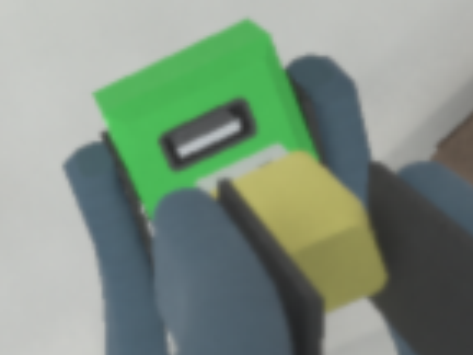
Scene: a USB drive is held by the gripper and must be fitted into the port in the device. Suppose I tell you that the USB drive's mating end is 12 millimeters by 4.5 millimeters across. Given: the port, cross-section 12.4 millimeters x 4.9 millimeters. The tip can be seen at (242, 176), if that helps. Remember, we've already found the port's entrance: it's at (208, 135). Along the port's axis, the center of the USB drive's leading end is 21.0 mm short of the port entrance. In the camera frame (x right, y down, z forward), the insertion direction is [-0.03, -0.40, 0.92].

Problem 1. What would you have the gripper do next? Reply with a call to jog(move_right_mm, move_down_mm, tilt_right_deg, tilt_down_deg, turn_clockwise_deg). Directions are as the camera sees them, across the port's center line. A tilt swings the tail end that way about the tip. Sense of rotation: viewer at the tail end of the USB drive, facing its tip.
jog(-0.1, -0.1, 0, 0, 0)
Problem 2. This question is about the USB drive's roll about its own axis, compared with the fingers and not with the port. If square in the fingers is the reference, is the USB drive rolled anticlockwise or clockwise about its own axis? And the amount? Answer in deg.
Anticlockwise, 19.7°
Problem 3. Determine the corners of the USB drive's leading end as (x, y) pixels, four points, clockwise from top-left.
(194, 181), (279, 142), (290, 171), (206, 210)
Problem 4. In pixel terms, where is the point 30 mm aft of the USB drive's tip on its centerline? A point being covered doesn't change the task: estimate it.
(308, 256)
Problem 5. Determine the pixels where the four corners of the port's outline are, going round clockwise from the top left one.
(163, 138), (241, 101), (253, 131), (175, 167)
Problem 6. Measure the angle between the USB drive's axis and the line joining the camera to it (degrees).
22.1°
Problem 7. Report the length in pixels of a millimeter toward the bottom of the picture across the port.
6.6
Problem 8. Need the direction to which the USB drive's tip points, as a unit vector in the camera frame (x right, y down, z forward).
[-0.04, -0.40, 0.92]
